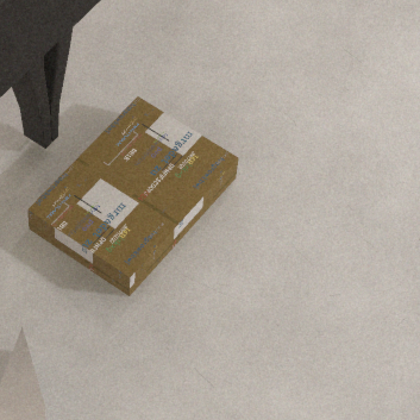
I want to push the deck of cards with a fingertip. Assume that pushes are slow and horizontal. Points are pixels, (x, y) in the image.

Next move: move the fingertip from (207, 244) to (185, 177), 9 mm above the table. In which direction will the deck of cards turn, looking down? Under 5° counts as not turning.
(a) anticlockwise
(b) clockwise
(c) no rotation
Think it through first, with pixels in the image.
In the image, it goes mostly up.
The center of mass is at (133, 193).
The push's line passes right of the center of mass.
Pushing up, right of the center of mass, turns it counterclockwise.
Answer: a
